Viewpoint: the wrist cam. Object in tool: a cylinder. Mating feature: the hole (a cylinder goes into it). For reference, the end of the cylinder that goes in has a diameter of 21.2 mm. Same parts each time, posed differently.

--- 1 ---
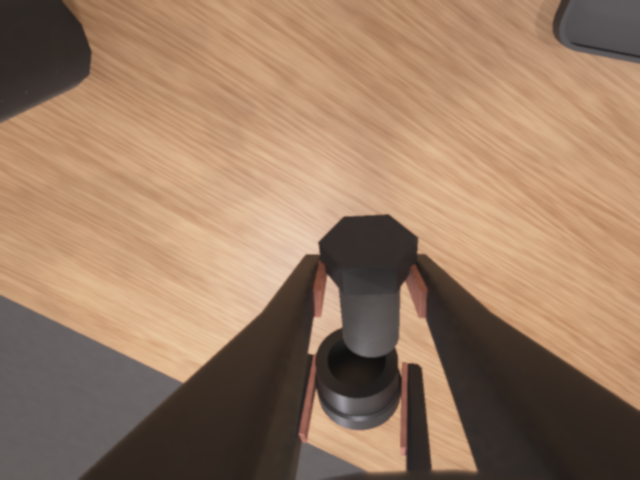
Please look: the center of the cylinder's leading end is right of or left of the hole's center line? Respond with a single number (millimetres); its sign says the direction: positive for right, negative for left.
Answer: 6.2
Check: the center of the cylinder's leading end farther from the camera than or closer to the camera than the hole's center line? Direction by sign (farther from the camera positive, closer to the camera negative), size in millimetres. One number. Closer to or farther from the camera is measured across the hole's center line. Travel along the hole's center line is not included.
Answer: 2.0
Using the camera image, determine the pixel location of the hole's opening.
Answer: (356, 358)
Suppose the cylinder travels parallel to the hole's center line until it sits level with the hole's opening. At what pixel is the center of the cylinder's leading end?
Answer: (371, 354)

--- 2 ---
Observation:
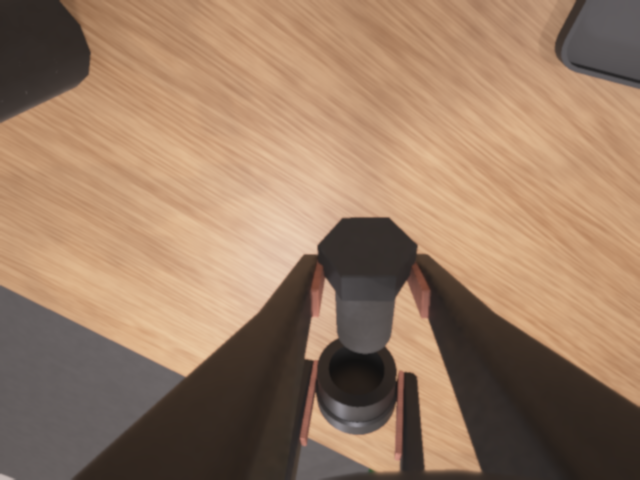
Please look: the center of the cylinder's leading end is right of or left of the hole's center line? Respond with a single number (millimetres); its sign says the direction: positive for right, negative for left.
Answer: 2.5
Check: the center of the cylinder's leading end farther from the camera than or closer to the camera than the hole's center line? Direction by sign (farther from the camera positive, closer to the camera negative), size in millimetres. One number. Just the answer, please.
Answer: 4.0
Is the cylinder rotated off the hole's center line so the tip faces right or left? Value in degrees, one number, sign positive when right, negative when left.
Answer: 0
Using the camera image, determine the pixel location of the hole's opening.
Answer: (356, 368)
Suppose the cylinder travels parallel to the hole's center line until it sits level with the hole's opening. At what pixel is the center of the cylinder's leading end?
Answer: (362, 359)

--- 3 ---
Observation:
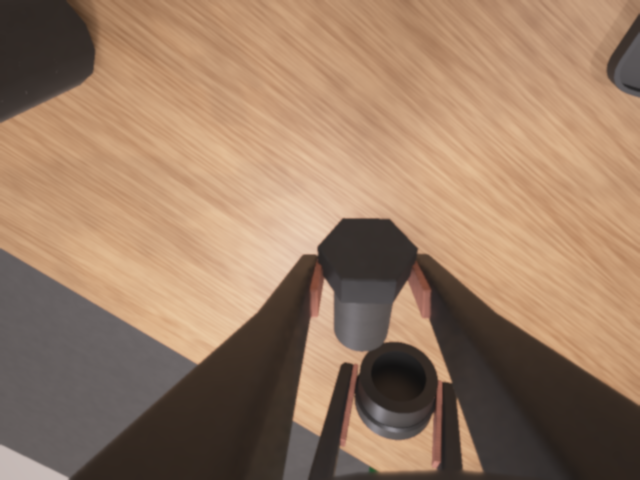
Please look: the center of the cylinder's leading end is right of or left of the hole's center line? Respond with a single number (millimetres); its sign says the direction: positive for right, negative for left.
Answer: -17.6
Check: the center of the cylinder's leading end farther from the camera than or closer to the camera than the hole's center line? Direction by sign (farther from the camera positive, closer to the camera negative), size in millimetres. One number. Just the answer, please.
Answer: 0.9
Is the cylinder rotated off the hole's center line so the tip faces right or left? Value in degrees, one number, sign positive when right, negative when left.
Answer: 0
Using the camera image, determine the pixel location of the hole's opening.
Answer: (398, 375)
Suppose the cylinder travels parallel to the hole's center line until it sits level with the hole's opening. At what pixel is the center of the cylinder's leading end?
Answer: (357, 365)

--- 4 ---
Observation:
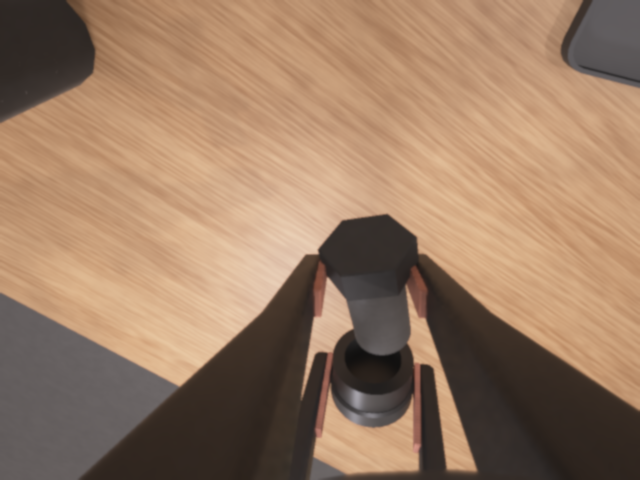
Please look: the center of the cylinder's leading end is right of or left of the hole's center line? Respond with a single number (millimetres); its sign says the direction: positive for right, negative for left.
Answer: 3.1
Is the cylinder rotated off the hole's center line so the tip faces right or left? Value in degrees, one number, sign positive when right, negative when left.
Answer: 9
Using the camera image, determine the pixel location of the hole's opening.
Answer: (372, 357)
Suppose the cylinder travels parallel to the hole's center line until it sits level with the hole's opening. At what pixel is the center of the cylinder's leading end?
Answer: (380, 357)

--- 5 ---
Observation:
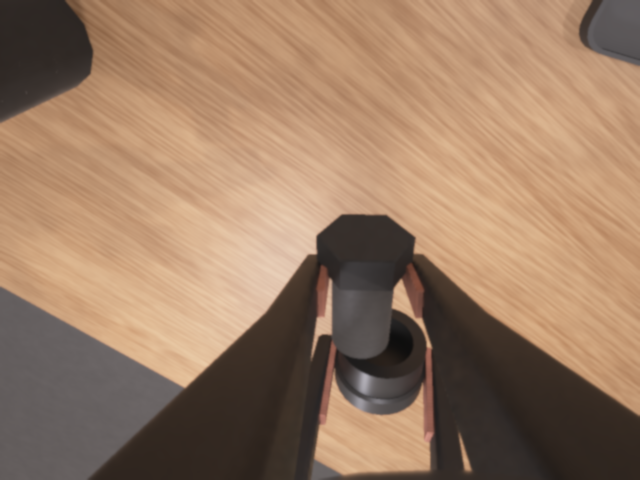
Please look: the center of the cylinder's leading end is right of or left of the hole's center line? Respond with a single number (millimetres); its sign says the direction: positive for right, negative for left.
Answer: -8.6
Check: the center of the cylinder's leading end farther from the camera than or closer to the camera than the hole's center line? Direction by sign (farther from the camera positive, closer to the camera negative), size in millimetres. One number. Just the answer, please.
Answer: -2.1
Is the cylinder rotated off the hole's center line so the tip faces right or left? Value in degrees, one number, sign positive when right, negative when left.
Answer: 1
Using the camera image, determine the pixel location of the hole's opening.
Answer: (382, 339)
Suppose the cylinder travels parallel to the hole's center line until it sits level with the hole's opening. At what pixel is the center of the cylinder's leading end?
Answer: (359, 340)

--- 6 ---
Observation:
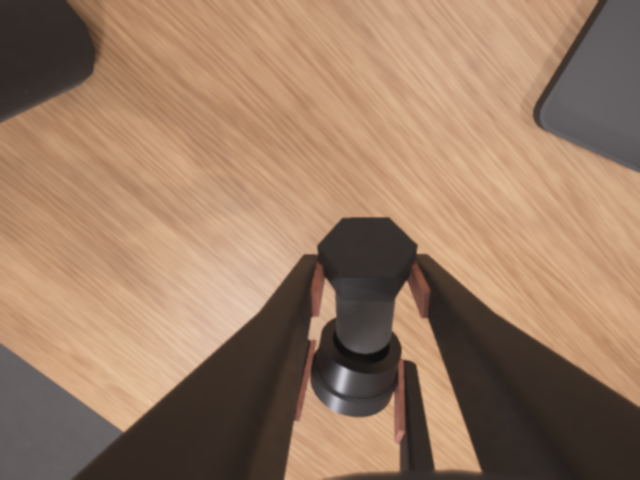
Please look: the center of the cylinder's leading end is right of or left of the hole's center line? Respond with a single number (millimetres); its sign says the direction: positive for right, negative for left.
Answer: -0.1
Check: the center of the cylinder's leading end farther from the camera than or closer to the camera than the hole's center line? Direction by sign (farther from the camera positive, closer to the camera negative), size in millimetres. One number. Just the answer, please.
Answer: -2.8
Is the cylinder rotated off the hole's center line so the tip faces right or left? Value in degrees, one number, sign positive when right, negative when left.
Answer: 7
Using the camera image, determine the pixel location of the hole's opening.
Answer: (361, 341)
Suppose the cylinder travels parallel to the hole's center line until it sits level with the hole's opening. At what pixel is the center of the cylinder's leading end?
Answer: (359, 346)

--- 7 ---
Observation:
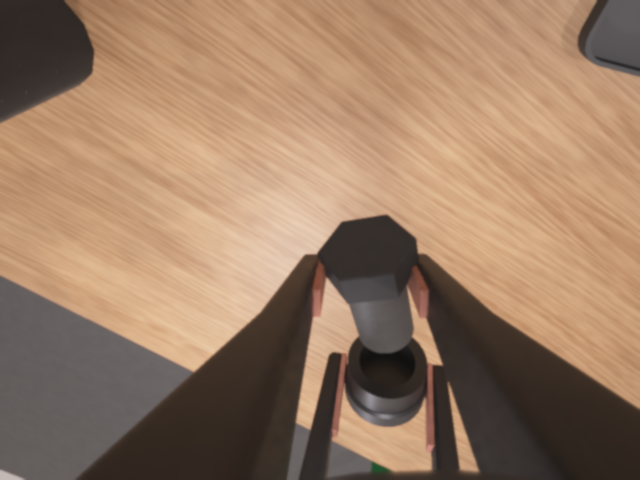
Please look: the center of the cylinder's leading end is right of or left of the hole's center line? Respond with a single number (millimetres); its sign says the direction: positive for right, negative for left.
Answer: -2.0
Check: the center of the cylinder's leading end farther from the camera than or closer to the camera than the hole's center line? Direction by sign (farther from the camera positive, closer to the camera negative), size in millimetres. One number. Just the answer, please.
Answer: 0.5
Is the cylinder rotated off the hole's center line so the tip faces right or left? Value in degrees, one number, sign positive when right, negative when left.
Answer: 11
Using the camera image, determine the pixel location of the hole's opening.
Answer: (387, 360)
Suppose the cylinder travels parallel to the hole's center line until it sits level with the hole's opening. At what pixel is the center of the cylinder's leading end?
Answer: (382, 358)
